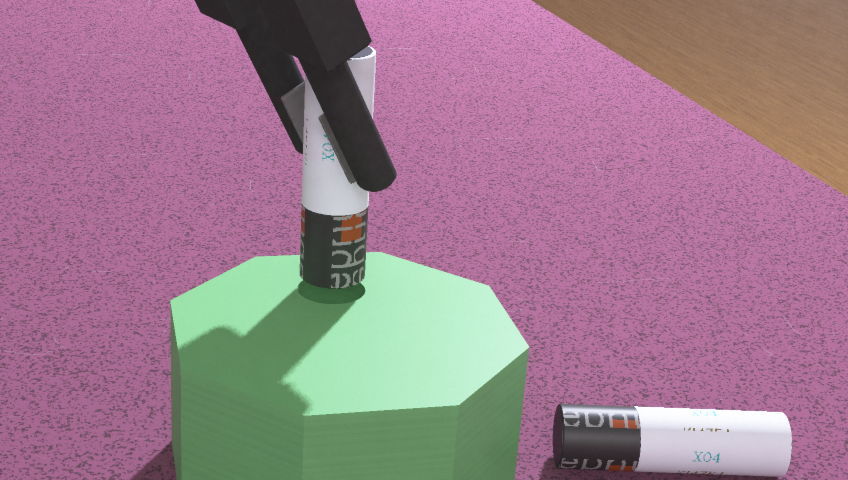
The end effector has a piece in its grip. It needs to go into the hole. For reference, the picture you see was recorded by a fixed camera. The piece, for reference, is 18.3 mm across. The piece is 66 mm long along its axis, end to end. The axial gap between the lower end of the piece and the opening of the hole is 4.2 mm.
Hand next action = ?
It's lined up and straight, so guide it straight in.
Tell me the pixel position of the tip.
(332, 275)
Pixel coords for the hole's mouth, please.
(331, 289)
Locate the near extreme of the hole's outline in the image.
(330, 304)
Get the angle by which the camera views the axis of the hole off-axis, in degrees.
64
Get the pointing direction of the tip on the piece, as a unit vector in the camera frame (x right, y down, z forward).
[-0.06, 0.92, 0.39]
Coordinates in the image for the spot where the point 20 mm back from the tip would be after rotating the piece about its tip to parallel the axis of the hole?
(335, 209)
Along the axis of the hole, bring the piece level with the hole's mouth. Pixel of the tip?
(331, 289)
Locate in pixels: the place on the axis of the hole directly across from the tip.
(332, 275)
